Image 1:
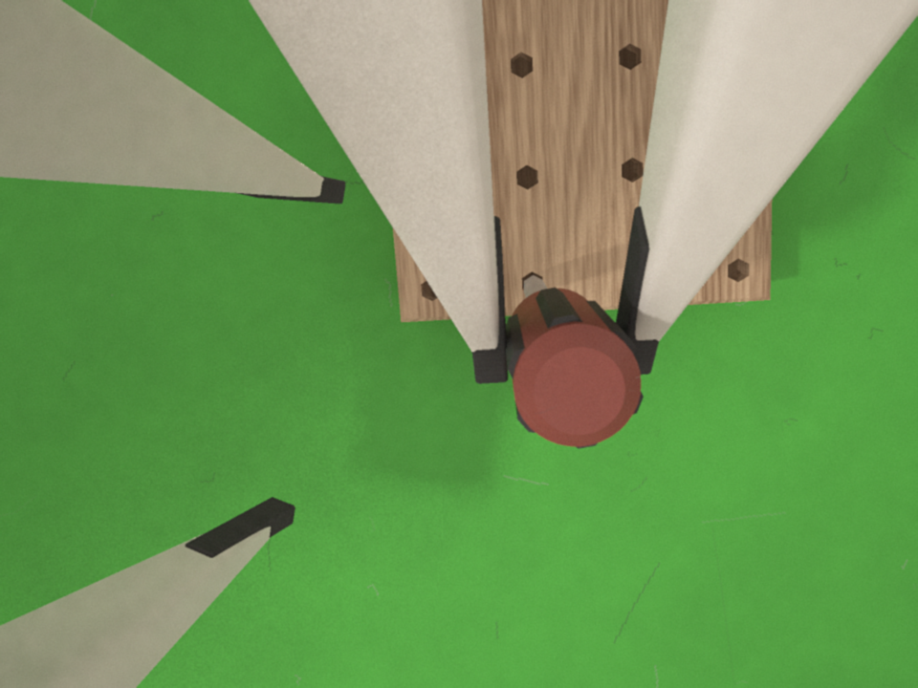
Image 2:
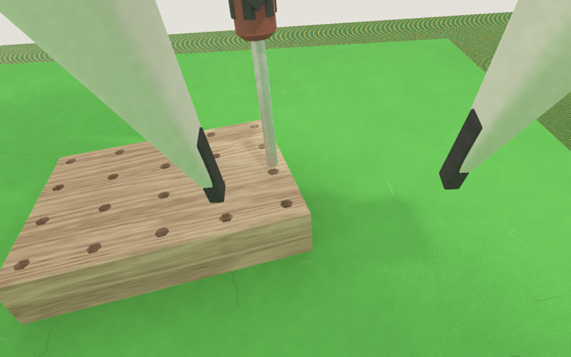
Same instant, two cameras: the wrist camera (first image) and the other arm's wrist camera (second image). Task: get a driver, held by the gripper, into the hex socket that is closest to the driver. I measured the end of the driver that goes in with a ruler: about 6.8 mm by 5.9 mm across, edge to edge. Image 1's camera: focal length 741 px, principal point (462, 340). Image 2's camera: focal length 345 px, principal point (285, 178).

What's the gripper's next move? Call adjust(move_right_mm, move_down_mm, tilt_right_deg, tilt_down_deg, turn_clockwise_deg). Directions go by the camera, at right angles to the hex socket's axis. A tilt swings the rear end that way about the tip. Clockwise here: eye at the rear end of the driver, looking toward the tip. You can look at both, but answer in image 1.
adjust(0.0, -0.1, 0, 0, 0)
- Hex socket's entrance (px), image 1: (532, 283)
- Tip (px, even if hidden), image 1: (533, 285)
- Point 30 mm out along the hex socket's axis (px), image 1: (538, 297)
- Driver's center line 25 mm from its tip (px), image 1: (538, 297)
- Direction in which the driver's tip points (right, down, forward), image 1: [0.04, -0.21, 0.98]
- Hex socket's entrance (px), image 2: (273, 171)
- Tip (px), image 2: (272, 164)
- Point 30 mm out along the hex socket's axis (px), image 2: (267, 128)
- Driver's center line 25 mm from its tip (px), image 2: (268, 127)
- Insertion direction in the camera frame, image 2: [0.08, 0.81, 0.59]
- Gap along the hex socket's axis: 5 mm
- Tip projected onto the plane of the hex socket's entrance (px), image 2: (273, 171)
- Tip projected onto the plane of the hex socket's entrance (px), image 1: (532, 283)
